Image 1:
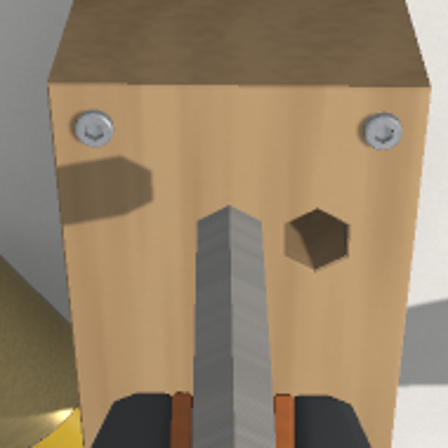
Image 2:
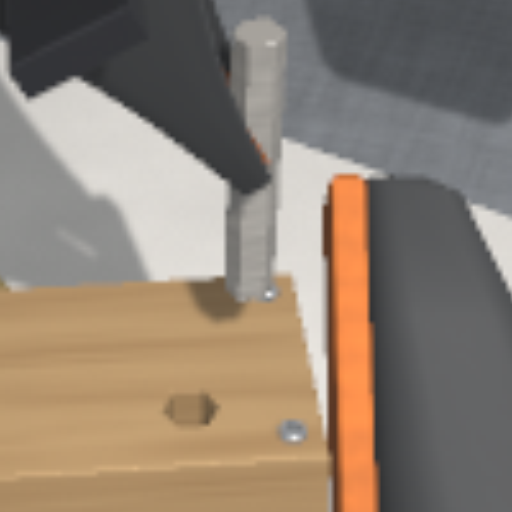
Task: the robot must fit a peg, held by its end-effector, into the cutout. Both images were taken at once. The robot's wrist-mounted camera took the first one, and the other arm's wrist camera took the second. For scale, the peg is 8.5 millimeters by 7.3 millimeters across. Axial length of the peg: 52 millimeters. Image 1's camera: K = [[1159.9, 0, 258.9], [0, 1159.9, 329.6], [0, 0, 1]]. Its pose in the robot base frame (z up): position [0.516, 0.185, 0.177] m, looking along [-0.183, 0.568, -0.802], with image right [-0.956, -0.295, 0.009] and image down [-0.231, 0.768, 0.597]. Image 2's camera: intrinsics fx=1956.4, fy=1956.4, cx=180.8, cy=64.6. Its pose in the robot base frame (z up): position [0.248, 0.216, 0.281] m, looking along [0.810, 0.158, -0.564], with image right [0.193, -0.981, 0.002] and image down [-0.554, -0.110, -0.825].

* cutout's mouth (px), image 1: (315, 241)
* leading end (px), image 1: (229, 236)
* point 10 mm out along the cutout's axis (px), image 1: (319, 284)
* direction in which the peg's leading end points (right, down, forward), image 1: [-0.03, -0.59, 0.81]
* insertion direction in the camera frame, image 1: [-0.01, -0.60, 0.80]
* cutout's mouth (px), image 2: (190, 407)
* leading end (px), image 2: (248, 286)
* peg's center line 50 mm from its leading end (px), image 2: (259, 44)
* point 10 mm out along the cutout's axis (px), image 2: (190, 364)
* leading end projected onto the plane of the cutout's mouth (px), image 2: (246, 358)
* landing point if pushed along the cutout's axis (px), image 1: (230, 166)
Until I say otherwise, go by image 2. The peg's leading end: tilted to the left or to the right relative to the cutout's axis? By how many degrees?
left, 1°
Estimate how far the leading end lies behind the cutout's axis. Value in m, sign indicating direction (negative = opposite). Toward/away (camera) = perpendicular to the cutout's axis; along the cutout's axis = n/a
0.0124
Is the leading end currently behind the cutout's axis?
yes
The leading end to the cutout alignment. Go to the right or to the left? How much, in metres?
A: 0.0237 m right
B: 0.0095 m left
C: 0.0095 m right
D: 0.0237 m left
B
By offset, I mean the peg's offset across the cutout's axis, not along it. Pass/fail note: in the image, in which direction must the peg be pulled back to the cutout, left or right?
Left
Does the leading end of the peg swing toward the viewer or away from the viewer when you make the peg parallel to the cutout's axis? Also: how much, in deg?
toward, 1°
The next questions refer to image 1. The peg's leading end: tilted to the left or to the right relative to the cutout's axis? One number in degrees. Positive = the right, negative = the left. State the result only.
-1
